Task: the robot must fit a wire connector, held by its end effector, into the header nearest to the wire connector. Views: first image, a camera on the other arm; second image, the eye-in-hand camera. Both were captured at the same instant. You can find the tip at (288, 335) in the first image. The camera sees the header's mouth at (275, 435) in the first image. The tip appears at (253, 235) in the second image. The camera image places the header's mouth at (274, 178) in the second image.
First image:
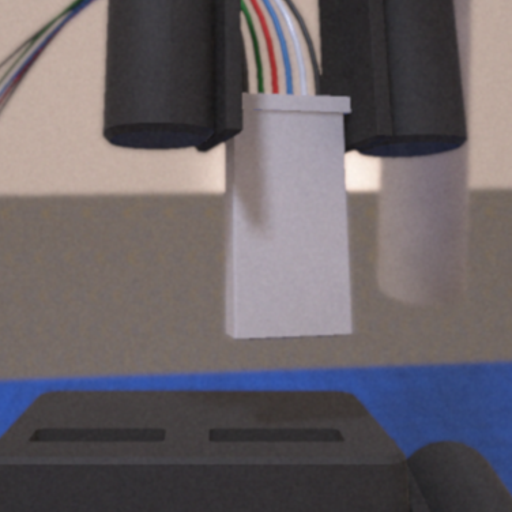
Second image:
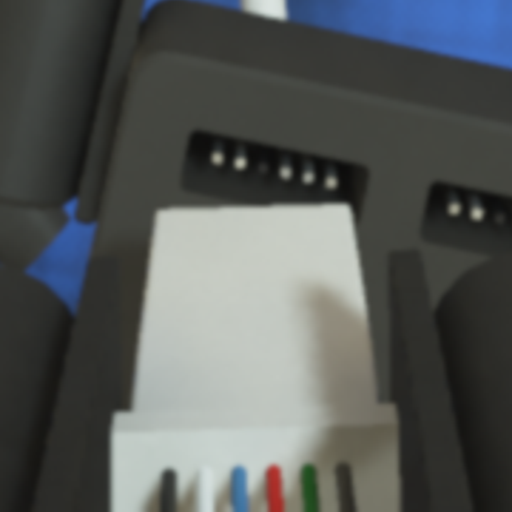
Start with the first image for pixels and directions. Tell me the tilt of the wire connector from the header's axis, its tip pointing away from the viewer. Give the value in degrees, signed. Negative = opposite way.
0
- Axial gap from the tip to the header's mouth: 11.1 mm
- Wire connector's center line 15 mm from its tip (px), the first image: (285, 209)
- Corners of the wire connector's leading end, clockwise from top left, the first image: (224, 335), (338, 330), (353, 336), (234, 341)
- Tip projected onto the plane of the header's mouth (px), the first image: (291, 434)
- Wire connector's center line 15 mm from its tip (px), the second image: (254, 339)
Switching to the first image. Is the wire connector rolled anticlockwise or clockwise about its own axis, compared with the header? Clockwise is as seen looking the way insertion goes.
Anticlockwise
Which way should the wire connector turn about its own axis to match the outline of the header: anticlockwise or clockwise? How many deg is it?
13° clockwise
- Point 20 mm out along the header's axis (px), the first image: (271, 259)
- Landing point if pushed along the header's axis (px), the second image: (252, 174)
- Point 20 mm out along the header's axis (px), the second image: (280, 297)
